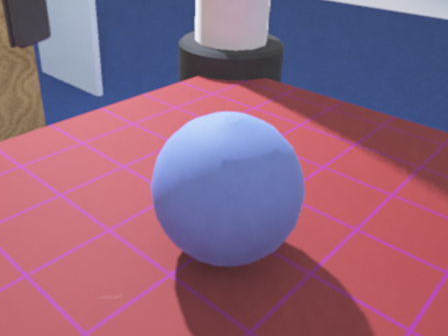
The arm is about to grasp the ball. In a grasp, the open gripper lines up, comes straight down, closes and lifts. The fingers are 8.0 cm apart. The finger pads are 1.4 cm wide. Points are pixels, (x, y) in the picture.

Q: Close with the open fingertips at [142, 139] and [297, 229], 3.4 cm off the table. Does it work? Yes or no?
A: Yes
